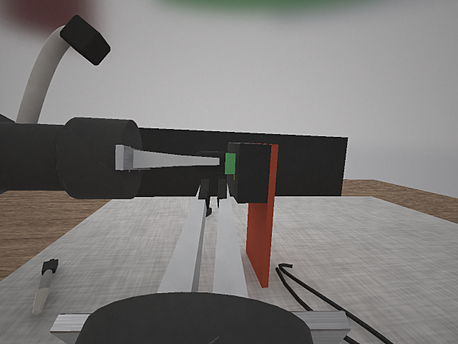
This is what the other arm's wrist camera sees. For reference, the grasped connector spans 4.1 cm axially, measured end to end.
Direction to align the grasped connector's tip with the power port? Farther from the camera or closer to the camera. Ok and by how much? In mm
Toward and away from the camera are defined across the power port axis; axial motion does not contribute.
Hard to tell from this view: somewhere between 5.0 mm closer and 20.0 mm farther. A closer look or another angle would help.
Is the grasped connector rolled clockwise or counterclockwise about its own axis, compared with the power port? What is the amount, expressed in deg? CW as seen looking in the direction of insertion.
Counterclockwise, 7 degrees
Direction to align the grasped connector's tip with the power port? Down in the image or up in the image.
Down
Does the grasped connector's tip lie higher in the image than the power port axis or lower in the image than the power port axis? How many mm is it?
Higher, 5.6 mm
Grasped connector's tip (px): (234, 163)
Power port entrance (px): (234, 169)
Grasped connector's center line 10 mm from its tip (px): (225, 163)
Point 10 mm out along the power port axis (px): (225, 169)
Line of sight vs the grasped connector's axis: 83 degrees
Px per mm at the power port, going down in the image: 0.9
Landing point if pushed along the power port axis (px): (235, 163)
